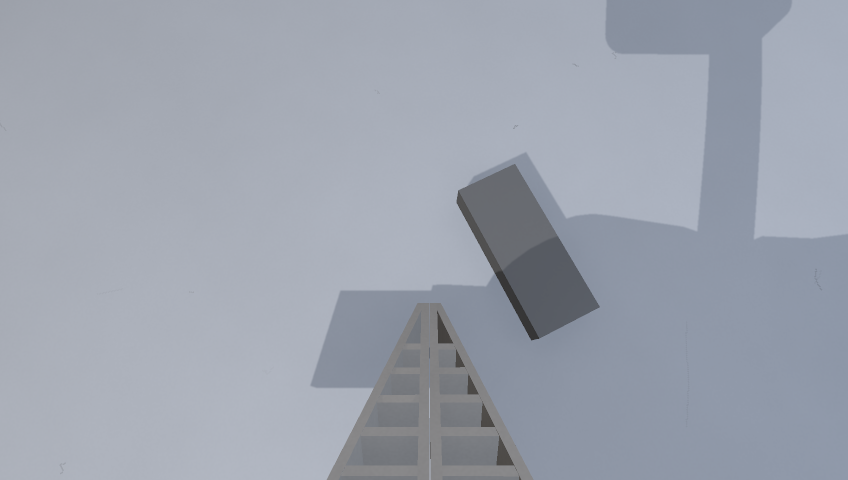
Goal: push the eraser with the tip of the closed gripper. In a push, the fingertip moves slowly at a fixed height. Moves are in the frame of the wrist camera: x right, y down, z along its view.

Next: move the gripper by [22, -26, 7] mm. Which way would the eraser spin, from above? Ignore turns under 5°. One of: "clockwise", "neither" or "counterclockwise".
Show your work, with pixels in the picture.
The push goes from [429, 318] to [498, 232].
In the picture, it goes mostly up.
The center of mass is at [523, 250].
The push's line passes left of the center of mass.
Pushing up, left of the center of mass, turns it clockwise.
Answer: clockwise
